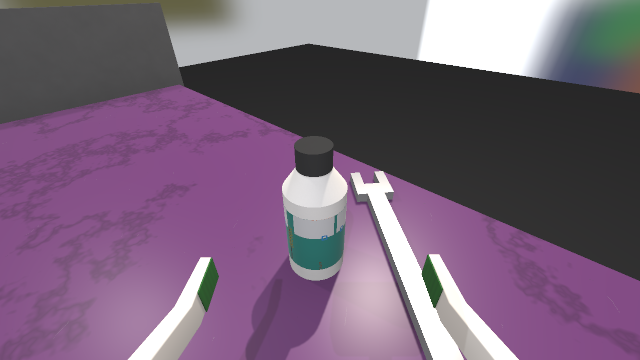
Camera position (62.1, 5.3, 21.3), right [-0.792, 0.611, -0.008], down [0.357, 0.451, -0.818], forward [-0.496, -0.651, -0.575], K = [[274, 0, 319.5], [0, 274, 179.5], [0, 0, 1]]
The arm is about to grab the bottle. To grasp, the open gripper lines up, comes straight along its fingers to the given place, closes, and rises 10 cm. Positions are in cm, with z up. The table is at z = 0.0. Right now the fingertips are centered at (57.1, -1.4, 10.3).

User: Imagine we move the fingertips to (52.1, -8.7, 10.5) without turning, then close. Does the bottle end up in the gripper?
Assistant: Yes.

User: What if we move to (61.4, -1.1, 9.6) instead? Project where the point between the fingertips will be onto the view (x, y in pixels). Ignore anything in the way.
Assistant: (241, 335)

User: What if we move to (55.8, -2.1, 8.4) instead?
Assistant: (329, 267)

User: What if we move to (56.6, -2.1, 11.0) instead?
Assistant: (318, 242)

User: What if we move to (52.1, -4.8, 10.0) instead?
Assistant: (347, 197)
